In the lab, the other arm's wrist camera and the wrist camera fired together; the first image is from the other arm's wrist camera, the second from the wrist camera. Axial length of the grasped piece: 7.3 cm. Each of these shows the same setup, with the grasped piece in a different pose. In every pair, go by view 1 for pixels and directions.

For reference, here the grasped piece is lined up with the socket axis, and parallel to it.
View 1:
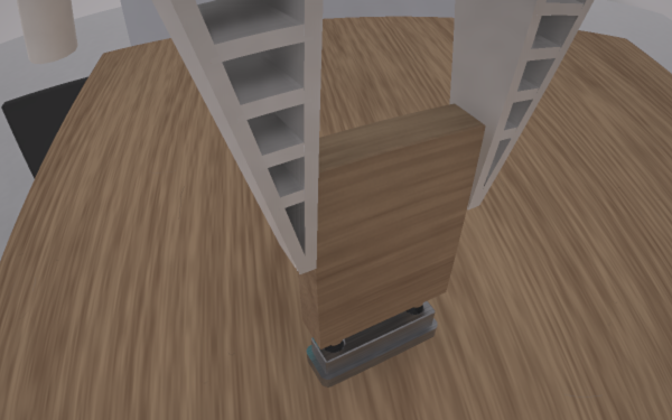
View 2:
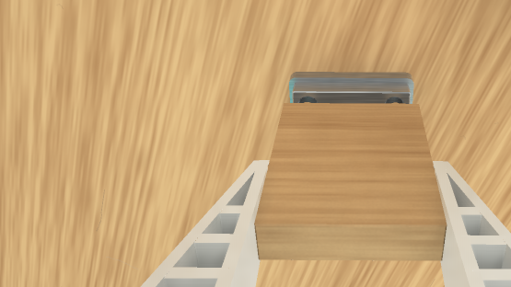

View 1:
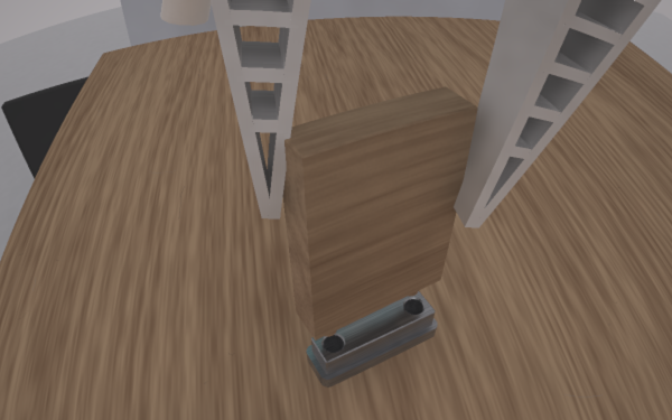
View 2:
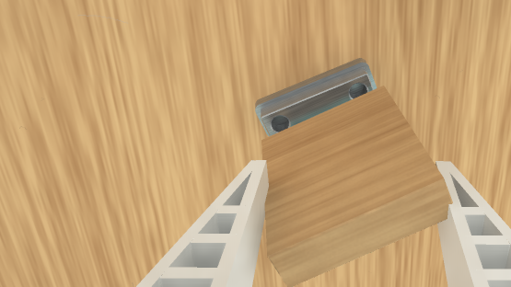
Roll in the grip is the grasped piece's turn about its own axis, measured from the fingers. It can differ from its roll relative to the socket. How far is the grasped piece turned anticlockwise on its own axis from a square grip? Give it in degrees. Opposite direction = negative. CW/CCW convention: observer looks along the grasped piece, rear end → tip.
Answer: 22

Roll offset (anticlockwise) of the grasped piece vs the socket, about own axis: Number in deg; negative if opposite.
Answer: 2

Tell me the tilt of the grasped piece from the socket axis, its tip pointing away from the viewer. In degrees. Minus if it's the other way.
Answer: 0

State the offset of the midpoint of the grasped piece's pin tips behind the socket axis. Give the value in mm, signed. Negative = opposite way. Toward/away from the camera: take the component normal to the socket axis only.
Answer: 1.0

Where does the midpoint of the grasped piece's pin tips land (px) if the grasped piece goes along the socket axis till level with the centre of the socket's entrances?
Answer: (369, 320)

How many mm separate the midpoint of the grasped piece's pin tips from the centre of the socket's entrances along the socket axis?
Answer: 6.5 mm

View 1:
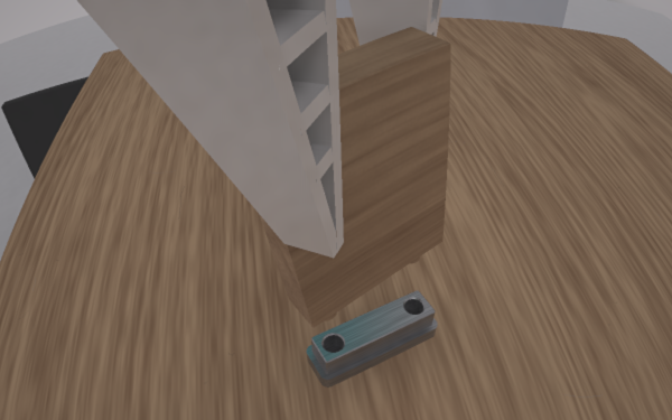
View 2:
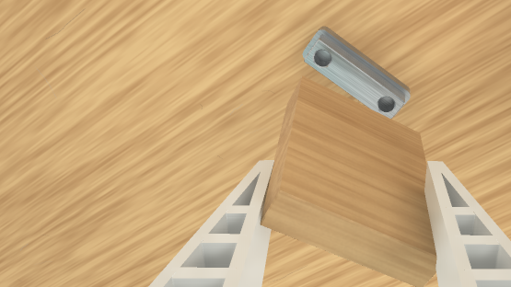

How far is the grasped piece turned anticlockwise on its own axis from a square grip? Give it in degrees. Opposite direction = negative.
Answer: -28

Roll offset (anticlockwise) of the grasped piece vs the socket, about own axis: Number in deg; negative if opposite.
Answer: 7

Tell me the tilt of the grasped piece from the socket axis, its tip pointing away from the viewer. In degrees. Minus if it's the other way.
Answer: 5

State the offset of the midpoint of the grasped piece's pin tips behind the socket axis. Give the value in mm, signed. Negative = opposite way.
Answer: -1.7

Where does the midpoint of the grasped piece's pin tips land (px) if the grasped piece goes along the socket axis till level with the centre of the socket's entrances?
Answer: (367, 327)

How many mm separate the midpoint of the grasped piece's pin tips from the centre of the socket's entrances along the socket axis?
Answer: 22.5 mm

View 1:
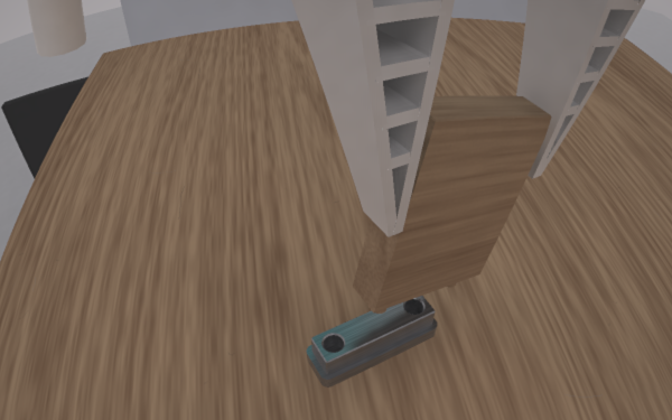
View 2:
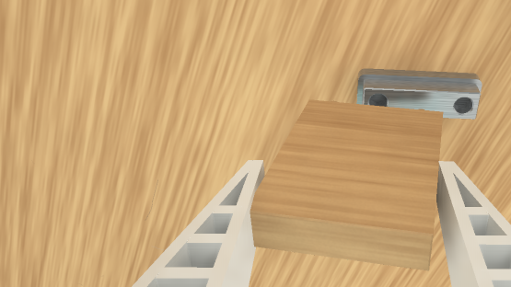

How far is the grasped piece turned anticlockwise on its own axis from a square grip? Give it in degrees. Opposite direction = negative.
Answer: 0

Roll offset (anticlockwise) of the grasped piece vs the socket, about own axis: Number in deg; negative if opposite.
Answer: 2

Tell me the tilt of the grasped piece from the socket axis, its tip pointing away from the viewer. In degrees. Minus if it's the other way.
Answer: -6

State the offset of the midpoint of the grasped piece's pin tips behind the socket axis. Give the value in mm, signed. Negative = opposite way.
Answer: 11.7

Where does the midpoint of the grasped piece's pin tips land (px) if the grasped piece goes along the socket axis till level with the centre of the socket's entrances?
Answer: (413, 302)

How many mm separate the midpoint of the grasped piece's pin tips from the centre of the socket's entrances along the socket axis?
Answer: 4.7 mm

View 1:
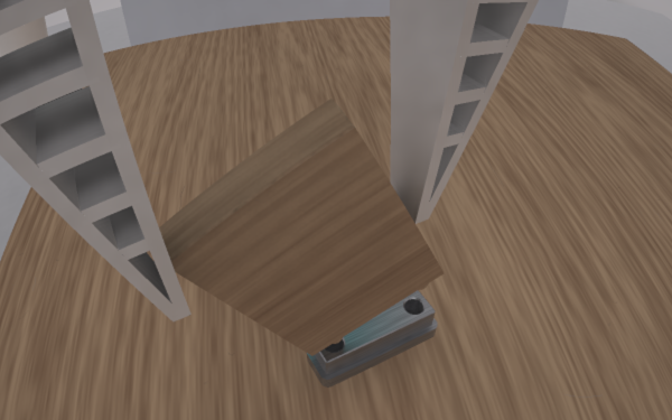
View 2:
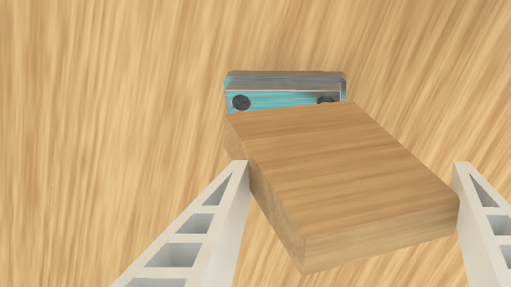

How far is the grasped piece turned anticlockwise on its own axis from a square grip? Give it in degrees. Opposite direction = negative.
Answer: -9

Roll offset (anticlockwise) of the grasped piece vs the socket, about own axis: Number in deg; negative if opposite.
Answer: -8

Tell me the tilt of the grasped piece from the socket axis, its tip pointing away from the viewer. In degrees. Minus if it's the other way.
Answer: 17

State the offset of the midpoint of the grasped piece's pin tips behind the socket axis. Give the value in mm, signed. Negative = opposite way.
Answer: -2.5

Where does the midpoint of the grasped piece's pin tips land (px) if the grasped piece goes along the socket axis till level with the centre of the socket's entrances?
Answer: (375, 329)

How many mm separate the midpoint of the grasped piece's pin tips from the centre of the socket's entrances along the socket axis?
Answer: 11.5 mm
